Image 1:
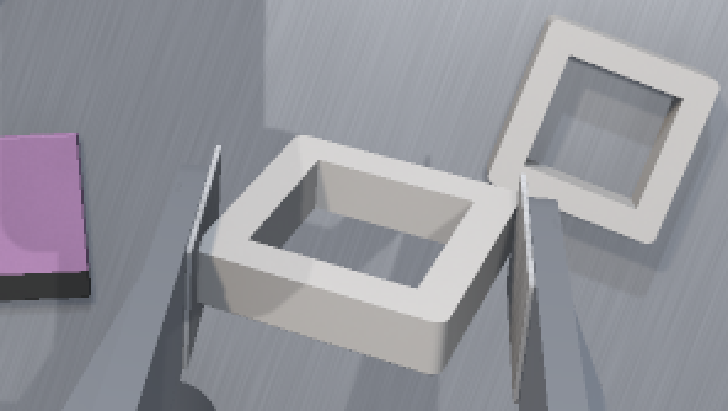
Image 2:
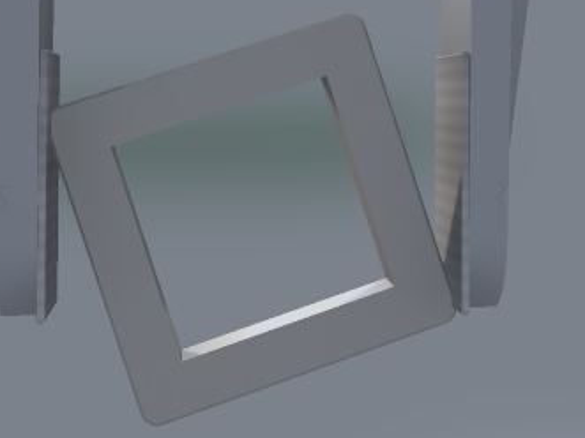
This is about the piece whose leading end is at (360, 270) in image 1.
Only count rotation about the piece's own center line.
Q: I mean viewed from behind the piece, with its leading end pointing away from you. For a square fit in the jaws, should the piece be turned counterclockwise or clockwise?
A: Counterclockwise
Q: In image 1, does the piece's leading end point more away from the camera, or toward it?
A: Away
